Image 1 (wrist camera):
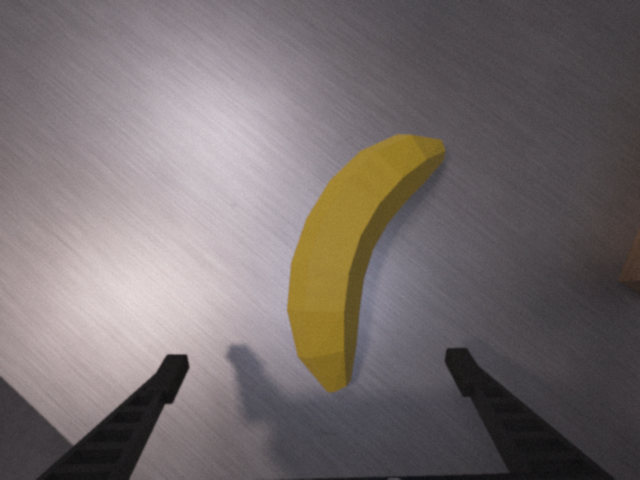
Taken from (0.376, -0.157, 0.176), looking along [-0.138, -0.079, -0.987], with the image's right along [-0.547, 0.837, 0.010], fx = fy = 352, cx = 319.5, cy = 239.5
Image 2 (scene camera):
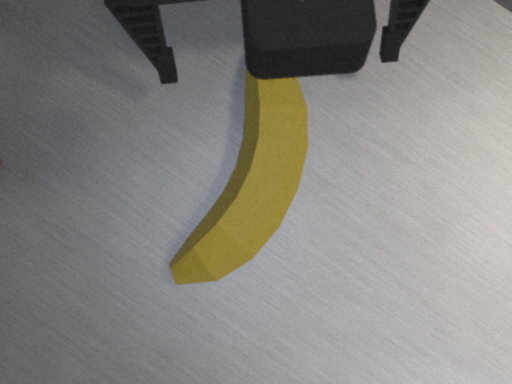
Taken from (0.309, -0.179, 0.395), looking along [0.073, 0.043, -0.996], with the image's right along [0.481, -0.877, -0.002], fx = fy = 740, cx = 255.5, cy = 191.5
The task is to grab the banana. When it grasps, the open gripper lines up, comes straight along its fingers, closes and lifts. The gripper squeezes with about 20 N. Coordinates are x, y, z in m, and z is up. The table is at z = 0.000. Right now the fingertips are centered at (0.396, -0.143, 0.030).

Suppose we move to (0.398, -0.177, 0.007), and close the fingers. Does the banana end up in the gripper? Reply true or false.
true

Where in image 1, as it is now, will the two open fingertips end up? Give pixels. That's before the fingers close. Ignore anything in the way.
(146, 313) and (363, 309)

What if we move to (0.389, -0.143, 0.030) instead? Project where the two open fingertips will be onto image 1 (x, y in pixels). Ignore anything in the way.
(200, 344) and (453, 339)

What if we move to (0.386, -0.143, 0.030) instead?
(204, 339) and (456, 333)

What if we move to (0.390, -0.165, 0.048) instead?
(133, 319) and (420, 313)
